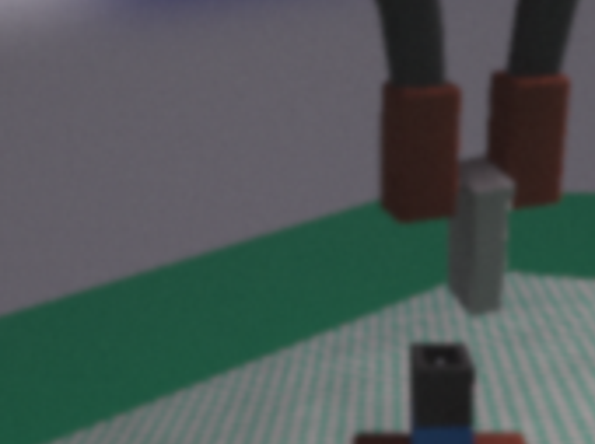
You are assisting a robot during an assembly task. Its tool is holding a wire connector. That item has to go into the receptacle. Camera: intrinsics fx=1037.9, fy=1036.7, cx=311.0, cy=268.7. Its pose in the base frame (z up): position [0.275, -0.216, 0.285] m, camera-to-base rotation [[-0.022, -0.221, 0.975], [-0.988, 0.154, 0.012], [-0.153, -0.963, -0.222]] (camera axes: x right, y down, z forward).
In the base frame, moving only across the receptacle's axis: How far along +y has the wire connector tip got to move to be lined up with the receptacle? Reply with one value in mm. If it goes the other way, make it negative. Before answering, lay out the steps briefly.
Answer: Move right ≈ -4.8 mm, along [-0.16, -0.98, -0.14]
Move farther from the camera ≈ -1.5 mm, along [0.99, -0.17, 0.01]
y: -4.8 × -0.98 + -1.5 × -0.17 = 5.0 mm
=> 5.0

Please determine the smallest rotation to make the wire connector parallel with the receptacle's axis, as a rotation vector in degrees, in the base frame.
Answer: [3, 17, 2]

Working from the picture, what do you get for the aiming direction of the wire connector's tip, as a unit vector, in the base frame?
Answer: [0.32, 0.09, -0.94]

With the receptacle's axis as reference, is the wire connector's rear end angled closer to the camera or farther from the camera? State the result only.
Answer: Closer

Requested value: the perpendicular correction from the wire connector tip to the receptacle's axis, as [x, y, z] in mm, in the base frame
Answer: [-0.6, 5.0, 0.7]

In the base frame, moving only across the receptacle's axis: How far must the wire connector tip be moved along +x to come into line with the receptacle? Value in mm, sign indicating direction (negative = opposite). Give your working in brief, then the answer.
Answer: Move right ≈ -4.8 mm, along [-0.16, -0.98, -0.14]
Move farther from the camera ≈ -1.5 mm, along [0.99, -0.17, 0.01]
x: -4.8 × -0.16 + -1.5 × 0.99 = -0.7 mm
=> -0.7
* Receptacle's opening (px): (441, 354)
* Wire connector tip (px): (474, 299)
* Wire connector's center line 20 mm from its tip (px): (478, 184)
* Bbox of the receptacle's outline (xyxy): [420, 345, 463, 365]
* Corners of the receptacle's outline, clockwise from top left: (420, 345), (456, 345), (463, 364), (425, 365)
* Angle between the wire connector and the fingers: 8°
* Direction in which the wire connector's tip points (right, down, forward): [0.05, 0.85, 0.52]
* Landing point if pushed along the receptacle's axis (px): (472, 352)
